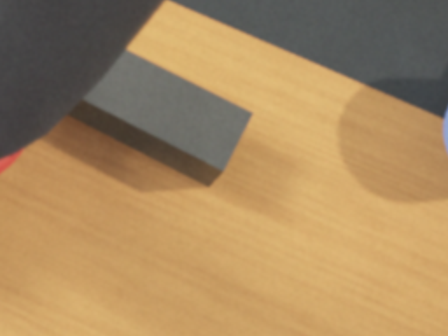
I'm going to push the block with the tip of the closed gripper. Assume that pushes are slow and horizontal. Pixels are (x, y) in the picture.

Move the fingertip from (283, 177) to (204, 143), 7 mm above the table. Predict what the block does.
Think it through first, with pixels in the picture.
In the picture, it goes mostly left.
The center of mass is at (145, 110). Projected to the push's height, it's at (144, 118).
The push's line passes through the center of mass.
Pushing left, through the center of mass, slides it with almost no turn.
Answer: It slides along with almost no turn.
